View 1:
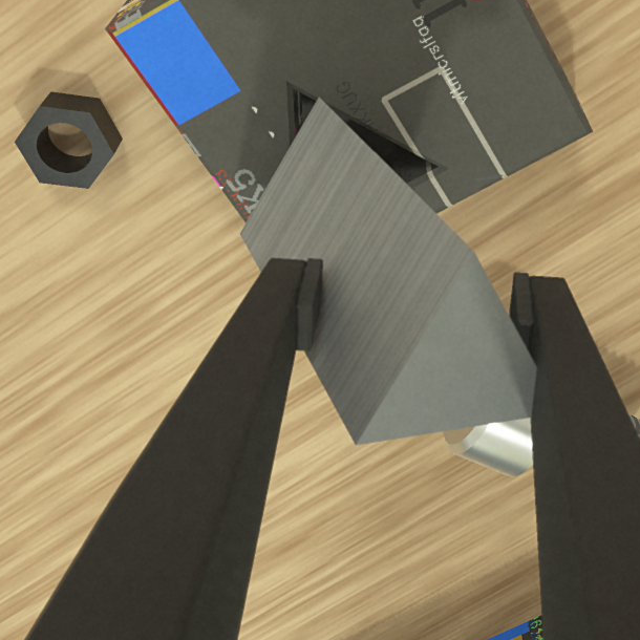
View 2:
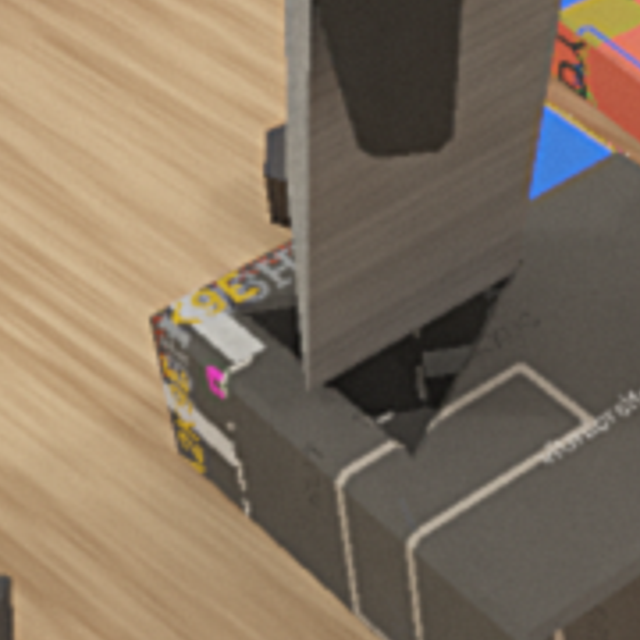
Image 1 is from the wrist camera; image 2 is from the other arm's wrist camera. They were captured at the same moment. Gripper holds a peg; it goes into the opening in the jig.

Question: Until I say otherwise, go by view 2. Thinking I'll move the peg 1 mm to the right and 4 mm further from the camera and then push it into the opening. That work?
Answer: Not yet. That move goes the wrong way. Tilt the peg's tail end 5° to the left and 17° further from the camera, pivoting on its tip. Roll it 33° anticlockwise, as seen from its tail end. Shift the peg 1 mm to the right and 4 mm nearer to the camera. Then guide it straight in.
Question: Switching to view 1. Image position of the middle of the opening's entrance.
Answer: (344, 168)
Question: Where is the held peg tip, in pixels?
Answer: (318, 185)
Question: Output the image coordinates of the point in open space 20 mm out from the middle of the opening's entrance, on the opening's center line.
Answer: (340, 215)
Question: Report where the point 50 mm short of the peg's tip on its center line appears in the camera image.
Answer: (407, 297)
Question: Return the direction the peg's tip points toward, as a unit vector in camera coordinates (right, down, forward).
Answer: [-0.39, -0.37, 0.84]
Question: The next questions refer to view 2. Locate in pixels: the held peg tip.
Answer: (371, 276)
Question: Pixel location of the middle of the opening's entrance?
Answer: (389, 339)
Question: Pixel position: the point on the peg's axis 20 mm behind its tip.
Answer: (376, 170)
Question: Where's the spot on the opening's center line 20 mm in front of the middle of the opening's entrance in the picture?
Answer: (373, 197)
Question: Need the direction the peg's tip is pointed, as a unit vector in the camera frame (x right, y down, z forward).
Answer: [-0.14, 0.42, 0.90]
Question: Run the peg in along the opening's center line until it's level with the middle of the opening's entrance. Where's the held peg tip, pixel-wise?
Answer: (375, 313)
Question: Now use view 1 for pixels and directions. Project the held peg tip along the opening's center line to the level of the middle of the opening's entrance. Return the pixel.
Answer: (319, 173)
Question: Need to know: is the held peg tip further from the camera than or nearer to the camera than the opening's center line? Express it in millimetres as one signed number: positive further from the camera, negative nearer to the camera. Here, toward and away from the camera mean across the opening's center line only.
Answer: +1
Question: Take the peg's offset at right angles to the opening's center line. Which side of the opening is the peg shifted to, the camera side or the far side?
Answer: The far side, 1 mm.
